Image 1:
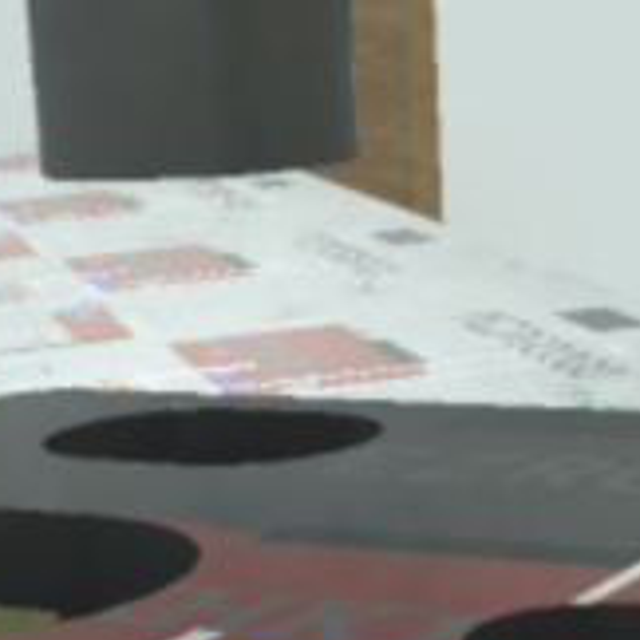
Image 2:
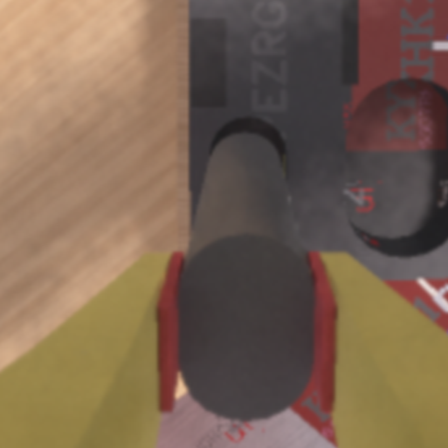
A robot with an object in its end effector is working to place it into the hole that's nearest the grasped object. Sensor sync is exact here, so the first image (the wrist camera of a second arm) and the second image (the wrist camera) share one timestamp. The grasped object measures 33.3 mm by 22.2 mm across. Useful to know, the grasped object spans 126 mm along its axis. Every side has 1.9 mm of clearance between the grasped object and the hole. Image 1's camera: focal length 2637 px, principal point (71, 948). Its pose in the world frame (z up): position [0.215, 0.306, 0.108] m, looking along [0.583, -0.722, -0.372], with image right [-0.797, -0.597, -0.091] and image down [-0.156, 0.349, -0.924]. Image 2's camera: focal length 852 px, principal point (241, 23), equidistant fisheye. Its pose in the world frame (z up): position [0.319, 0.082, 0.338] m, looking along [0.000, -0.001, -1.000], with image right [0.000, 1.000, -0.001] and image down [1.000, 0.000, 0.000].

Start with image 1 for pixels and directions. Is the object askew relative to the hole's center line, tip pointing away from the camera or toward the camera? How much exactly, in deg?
0 degrees
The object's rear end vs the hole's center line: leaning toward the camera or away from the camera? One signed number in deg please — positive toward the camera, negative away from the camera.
0
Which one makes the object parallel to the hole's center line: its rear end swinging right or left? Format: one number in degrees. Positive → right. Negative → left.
0
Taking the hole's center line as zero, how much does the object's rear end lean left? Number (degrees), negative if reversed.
0
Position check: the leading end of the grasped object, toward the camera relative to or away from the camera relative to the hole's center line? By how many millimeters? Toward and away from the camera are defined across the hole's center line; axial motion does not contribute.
1.1 mm away
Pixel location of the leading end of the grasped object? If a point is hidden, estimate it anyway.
(197, 165)
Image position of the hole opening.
(210, 435)
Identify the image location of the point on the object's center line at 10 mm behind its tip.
(190, 59)
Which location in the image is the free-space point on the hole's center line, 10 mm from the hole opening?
(203, 336)
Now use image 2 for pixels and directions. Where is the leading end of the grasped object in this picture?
(244, 186)
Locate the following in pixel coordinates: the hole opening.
(248, 171)
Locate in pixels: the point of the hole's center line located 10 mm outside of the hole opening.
(248, 176)
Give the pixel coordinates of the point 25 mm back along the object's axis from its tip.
(244, 203)
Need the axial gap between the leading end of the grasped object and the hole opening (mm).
26.5
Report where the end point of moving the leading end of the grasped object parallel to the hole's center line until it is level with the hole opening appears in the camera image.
(244, 171)
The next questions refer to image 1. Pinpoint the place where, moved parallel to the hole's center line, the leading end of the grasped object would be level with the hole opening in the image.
(216, 432)
